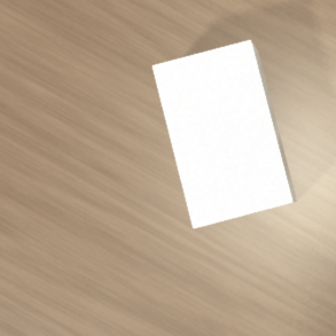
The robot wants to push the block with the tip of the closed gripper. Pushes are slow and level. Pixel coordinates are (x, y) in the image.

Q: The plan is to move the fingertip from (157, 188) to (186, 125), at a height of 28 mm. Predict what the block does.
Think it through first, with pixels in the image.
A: In the image, it goes mostly up.
The center of mass is at (227, 135).
The push's line passes left of the center of mass.
Pushing up, left of the center of mass, turns it clockwise.
Answer: It slides, and turns clockwise by about 10° (seen from above).
